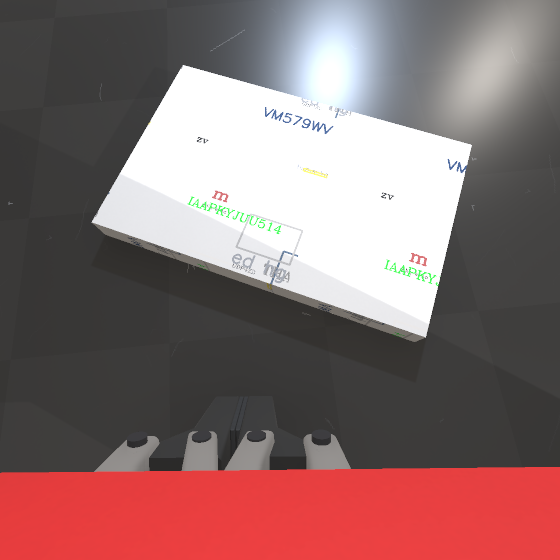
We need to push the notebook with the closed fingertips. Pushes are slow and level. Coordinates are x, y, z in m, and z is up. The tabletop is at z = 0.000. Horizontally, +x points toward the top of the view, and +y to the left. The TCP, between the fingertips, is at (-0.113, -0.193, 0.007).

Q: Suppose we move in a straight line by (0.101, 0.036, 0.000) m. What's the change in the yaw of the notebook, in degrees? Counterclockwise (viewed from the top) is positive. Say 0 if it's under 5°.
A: -31

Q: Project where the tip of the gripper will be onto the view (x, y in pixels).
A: (163, 156)

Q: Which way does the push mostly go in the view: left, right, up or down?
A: up

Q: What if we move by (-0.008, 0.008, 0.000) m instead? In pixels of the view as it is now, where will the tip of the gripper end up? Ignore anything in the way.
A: (219, 447)

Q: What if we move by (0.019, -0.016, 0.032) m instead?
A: (296, 347)

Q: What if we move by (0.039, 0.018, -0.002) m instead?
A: (199, 306)

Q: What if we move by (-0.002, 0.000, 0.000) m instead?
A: (244, 427)
